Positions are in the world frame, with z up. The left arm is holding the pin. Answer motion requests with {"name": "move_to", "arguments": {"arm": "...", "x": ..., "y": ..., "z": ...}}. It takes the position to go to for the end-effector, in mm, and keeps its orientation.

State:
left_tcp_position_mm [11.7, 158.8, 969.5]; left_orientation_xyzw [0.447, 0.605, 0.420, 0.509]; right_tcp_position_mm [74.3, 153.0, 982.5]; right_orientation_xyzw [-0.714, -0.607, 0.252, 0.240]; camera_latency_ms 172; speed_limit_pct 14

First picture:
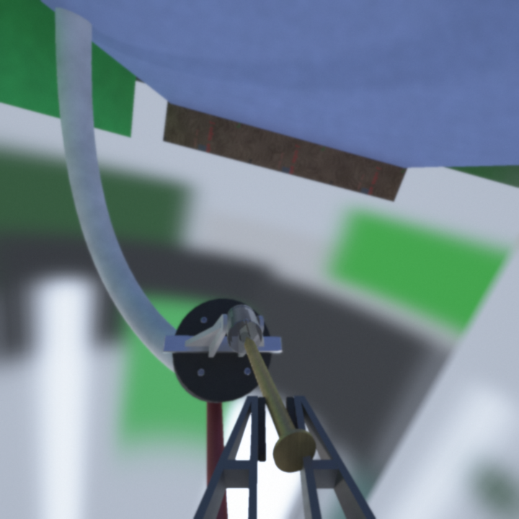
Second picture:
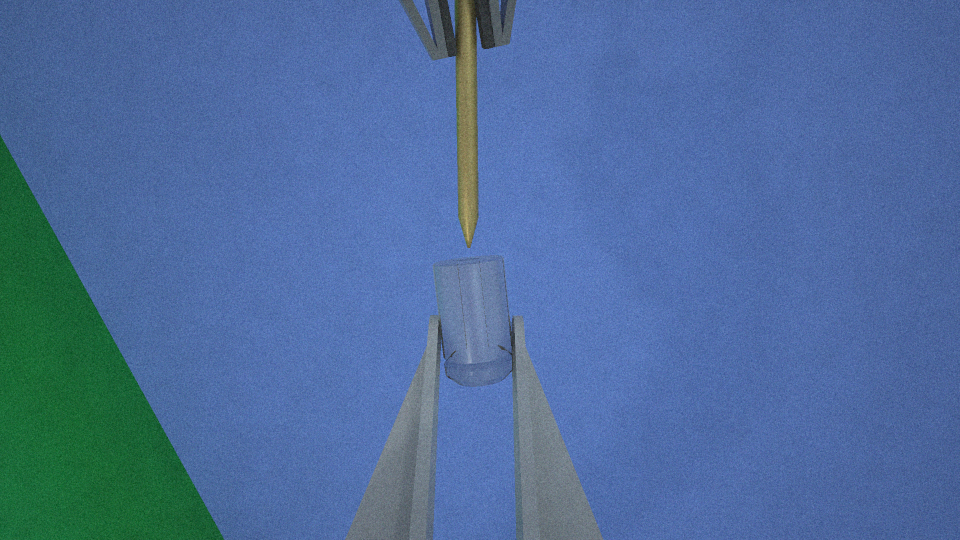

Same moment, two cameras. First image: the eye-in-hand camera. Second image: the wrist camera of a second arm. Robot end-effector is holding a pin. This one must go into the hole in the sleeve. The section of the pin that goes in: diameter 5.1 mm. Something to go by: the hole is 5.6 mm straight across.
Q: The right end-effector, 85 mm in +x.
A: {"name": "move_to", "arguments": {"arm": "right", "x": 159.3, "y": 153.0, "z": 982.5}}
